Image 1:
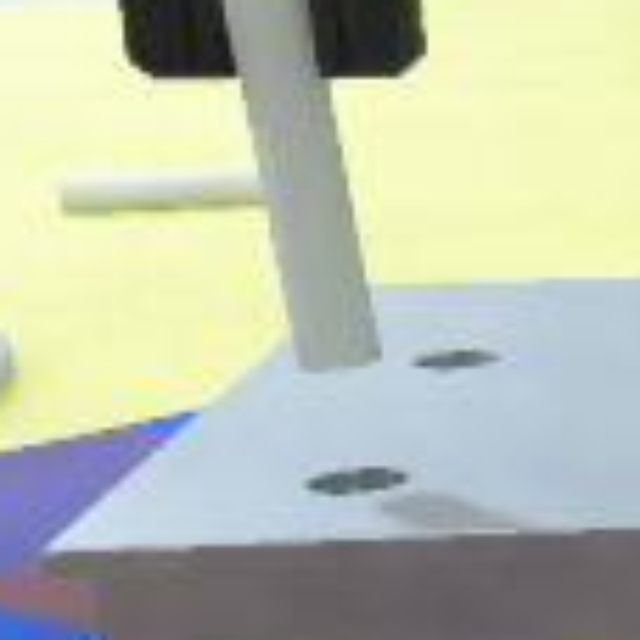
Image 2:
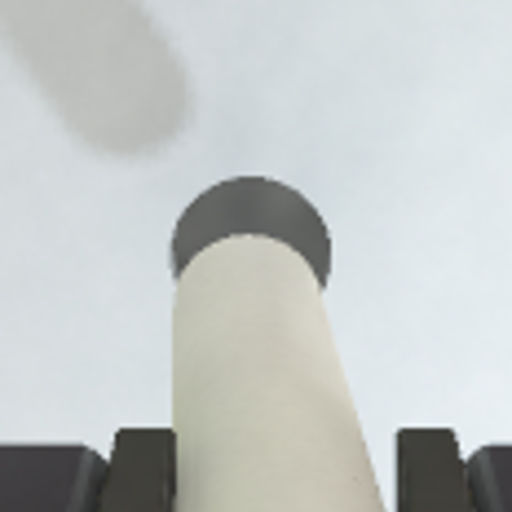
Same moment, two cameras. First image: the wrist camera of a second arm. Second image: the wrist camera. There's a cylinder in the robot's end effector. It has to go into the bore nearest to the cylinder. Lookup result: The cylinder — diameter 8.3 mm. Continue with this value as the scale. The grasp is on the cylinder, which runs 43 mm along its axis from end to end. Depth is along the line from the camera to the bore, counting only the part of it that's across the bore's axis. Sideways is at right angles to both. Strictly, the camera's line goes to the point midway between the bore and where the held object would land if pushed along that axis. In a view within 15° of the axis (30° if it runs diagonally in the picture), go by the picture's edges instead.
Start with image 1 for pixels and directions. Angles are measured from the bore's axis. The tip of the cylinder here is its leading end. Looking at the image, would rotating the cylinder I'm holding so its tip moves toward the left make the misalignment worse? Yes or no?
No
